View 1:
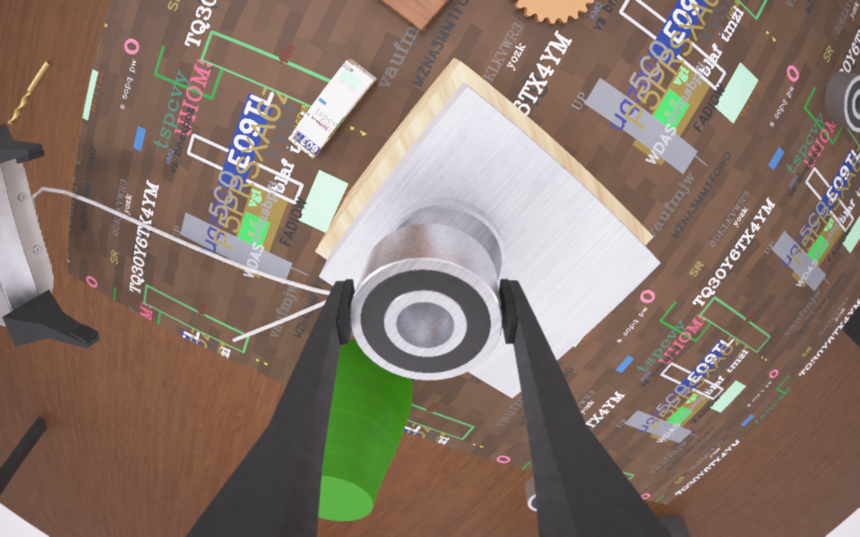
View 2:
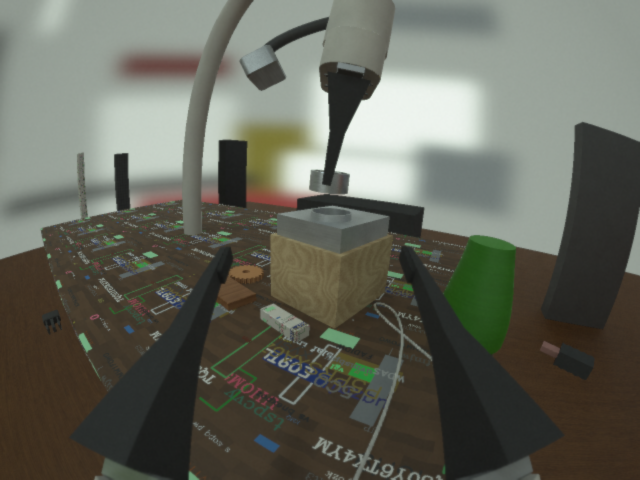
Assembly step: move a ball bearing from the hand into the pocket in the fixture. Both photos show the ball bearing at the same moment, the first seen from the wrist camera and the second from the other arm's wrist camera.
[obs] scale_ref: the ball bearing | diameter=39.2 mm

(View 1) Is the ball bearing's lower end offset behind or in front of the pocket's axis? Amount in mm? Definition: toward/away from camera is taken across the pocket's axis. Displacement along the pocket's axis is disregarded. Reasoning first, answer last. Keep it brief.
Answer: View 1: leading end at [429, 284], pocket at [443, 264]
View 2: leading end at [328, 190], pocket at [331, 211]
Let g be the gap along the axis, d the offset away from view 1's camera, and s the offset to the right in view 1
s ≈ -4.2 mm
In view 1 it looks 5.9 mm out along the axis: 0.46 g + 0.89 d + 0.03 s = 5.9
In view 2 it looks 20.4 mm out along the axis: 0.98 g + 0.18 s = 20.4
Solving: g = 21.6 mm, d = -4.4 mm
=> In front, 4.4 mm
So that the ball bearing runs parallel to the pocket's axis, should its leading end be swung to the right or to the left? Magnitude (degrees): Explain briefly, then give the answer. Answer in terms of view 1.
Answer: Leading end at [429, 284]
10 mm back along its center line: [427, 304]
If it were straight, that would be at [428, 303]
The difference has a component of 1.3 px to the left
At about 3.7 px/mm, that's 1.3 / 3.7 = 0.4 mm
Its back end leans asin(0.4 / 10) = 2° that way, so its leading end points to the right
=> Left, 2°
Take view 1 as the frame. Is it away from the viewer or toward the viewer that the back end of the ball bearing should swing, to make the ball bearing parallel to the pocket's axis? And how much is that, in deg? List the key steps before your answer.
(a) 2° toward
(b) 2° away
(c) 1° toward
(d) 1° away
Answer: Leading end at [429, 284]
10 mm back along its center line: [427, 304]
If it were straight, that would be at [428, 303]
The difference has a component of 1.4 px away from the viewer
At about 3.12 px/mm, that's 1.4 / 3.12 = 0.4 mm
Its back end leans asin(0.4 / 10) = 2° that way, so its leading end points toward the viewer
=> a
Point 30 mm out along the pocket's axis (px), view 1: [444, 313]
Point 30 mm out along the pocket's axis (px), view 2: [333, 182]
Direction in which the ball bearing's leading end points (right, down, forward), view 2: [-0.09, 0.94, 0.32]
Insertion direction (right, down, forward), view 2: [-0.05, 0.96, 0.28]
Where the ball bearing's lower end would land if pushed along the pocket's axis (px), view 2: [327, 211]
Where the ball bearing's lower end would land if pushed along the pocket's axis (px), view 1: [430, 252]
